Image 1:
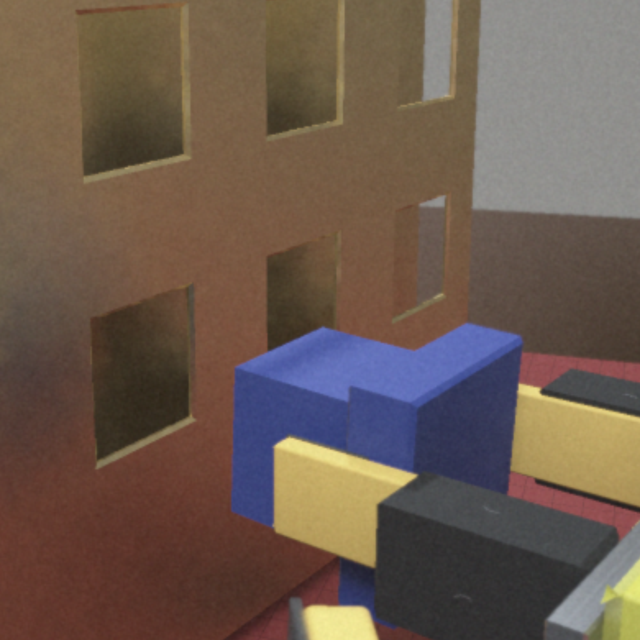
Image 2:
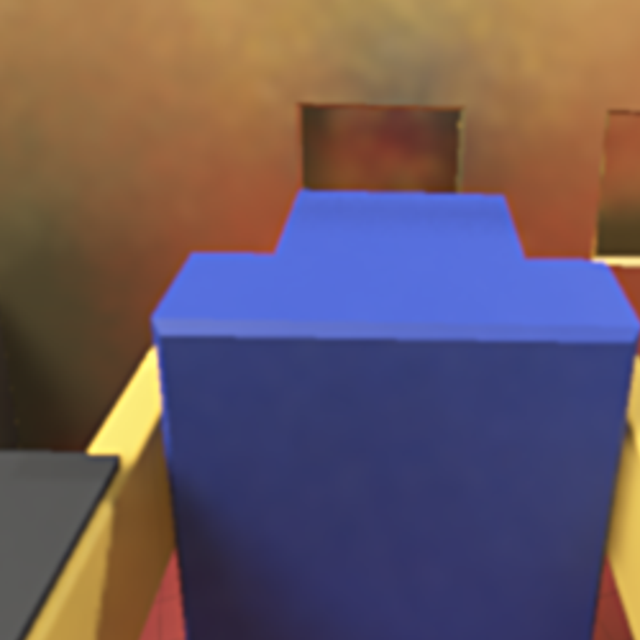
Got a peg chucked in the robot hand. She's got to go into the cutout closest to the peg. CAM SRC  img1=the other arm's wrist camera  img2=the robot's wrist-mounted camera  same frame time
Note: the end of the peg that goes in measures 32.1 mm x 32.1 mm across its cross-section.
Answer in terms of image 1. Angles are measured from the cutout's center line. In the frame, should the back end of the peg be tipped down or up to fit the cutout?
up

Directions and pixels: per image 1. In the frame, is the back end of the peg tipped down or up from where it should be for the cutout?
down

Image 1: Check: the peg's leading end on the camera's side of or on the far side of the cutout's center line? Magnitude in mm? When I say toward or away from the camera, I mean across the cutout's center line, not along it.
Far side, 6.1 mm

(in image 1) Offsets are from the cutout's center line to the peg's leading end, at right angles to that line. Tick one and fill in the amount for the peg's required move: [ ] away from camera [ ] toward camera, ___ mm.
Toward camera, 6.1 mm

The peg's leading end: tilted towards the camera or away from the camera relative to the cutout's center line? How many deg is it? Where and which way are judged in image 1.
Towards, 1°

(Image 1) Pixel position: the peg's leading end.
(278, 416)

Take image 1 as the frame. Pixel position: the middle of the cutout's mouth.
(146, 372)

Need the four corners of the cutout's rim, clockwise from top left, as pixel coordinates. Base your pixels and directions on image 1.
(92, 321), (191, 286), (194, 417), (99, 464)

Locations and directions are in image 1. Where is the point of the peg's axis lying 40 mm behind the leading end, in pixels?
(447, 471)

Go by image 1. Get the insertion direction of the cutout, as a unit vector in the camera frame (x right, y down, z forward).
[-0.77, -0.15, 0.63]

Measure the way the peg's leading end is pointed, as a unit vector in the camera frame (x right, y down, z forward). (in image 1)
[-0.77, -0.19, 0.61]

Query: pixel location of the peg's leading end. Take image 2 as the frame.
(399, 282)

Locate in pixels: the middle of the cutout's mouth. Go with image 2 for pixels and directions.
(379, 184)

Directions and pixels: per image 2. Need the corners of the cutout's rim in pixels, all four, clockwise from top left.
(300, 107), (461, 111), (454, 257), (302, 254)

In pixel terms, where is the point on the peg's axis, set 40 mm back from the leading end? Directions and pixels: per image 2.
(394, 489)

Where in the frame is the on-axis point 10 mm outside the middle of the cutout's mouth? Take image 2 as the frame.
(377, 203)

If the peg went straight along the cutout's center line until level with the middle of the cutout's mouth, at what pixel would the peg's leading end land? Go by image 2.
(401, 202)

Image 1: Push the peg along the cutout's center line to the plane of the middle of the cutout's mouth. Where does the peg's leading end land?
(160, 383)

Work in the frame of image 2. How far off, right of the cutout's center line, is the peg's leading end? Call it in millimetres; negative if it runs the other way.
+4.9
